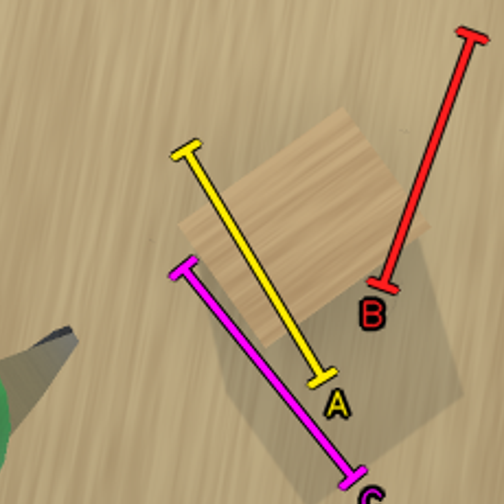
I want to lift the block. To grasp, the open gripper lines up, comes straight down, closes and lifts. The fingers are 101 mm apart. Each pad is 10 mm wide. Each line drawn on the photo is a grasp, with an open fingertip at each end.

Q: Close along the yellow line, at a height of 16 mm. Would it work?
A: Yes.
